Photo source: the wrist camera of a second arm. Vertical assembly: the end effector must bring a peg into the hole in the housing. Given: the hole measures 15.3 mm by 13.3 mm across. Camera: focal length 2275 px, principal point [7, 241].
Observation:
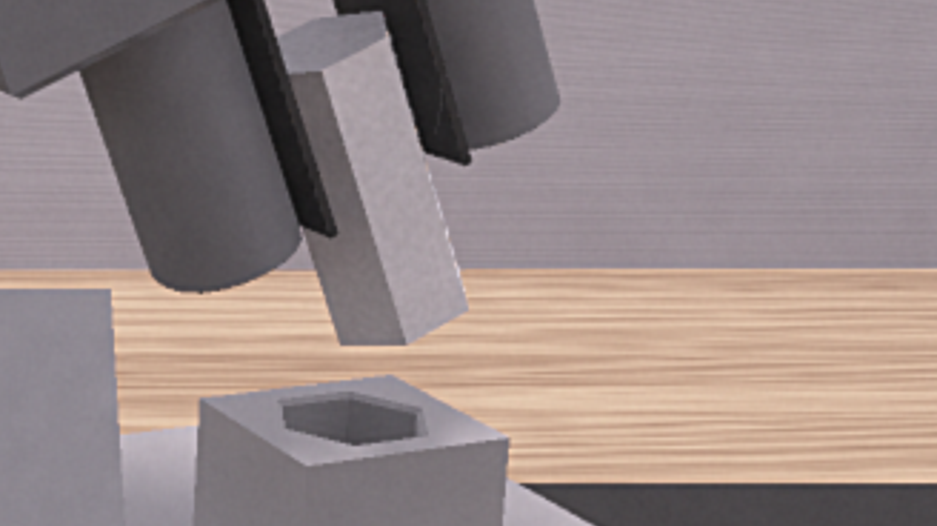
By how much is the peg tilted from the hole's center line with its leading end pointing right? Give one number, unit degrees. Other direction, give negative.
19.0

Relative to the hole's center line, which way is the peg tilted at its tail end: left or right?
left

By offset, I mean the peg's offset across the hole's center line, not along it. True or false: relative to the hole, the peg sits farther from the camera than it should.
False

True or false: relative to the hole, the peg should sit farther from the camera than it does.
True

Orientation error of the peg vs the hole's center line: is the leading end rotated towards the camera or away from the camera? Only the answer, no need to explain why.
away
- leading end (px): [401, 311]
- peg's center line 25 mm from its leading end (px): [327, 73]
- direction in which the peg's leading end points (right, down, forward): [0.33, 0.87, 0.36]
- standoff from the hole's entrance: 13 mm
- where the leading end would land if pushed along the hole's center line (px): [391, 437]
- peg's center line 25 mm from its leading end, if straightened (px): [420, 50]
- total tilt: 22.1 deg
